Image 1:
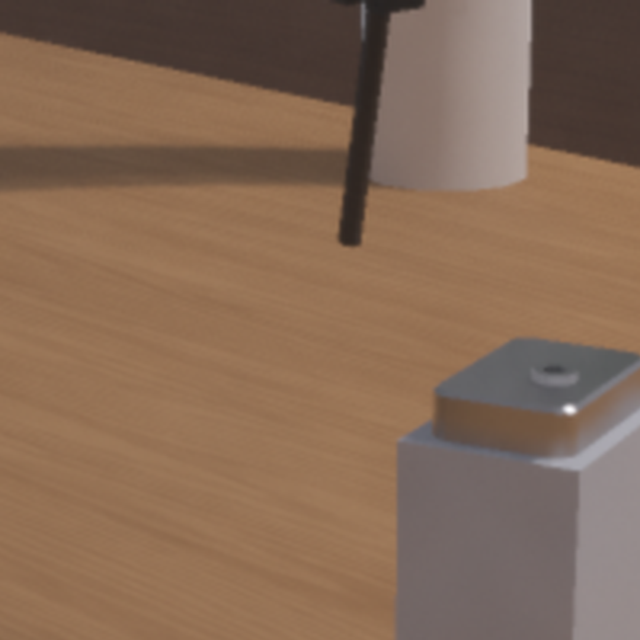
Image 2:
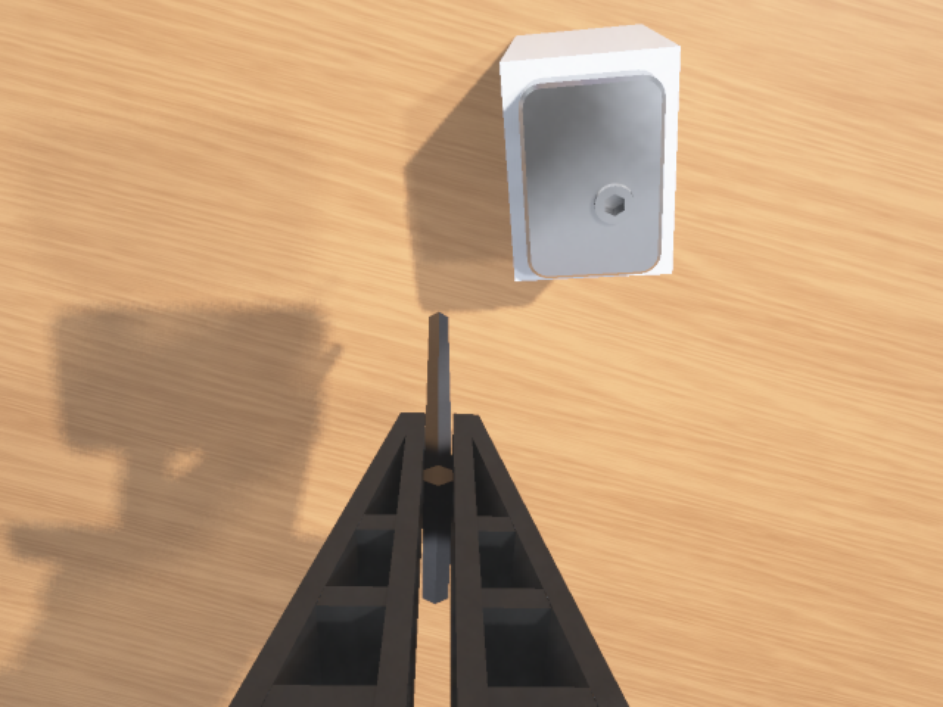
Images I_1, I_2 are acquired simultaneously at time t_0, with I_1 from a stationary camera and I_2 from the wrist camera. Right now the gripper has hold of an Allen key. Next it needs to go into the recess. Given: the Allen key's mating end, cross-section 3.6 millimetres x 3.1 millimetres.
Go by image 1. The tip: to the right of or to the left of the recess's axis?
Left
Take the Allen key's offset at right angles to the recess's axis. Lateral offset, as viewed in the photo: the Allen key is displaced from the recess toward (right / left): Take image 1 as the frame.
Left
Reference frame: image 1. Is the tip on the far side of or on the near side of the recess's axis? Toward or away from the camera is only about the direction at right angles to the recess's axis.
Far side
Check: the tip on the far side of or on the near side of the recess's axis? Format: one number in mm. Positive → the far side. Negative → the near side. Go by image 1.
2
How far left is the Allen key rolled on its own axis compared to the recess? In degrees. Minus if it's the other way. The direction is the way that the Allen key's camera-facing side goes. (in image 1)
8
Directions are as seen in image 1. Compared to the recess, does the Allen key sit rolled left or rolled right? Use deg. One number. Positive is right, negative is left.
-8
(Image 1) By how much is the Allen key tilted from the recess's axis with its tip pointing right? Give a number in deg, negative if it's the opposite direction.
-7
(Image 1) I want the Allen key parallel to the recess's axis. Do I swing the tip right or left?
Right
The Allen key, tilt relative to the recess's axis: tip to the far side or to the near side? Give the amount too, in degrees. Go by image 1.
Far side, 3°
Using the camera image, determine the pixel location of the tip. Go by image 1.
(348, 244)
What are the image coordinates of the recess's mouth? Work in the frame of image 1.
(555, 369)
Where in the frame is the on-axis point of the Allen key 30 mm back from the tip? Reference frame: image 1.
(374, 45)
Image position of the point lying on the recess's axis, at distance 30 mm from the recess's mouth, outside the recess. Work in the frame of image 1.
(562, 175)
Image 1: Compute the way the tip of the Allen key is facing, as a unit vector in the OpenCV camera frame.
[-0.14, 0.86, 0.49]
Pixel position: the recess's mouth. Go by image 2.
(614, 205)
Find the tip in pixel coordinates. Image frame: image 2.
(438, 321)
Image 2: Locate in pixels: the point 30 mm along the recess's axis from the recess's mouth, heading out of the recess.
(631, 267)
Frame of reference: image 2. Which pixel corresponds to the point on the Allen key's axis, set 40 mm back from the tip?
(438, 467)
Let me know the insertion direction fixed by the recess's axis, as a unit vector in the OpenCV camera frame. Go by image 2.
[0.10, -0.46, 0.88]
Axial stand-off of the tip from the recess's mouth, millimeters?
19 mm
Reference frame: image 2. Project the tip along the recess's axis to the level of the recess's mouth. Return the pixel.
(452, 278)
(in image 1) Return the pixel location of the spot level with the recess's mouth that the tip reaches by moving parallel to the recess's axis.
(349, 363)
